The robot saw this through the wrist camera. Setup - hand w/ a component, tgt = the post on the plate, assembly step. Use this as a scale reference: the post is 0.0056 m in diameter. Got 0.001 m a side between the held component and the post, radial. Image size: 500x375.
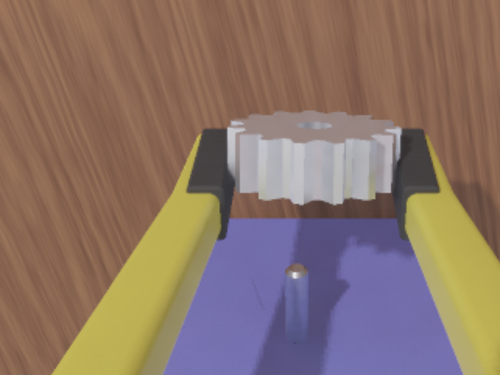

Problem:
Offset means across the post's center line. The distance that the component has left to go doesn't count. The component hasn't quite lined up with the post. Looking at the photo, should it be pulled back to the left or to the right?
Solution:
It should be pulled back to the left.
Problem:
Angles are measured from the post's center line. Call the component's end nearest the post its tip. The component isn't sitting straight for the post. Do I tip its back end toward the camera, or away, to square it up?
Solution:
Toward
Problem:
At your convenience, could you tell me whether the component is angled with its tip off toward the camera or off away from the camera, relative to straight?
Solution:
Toward
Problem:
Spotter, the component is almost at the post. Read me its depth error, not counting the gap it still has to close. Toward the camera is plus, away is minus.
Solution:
+4.8 mm
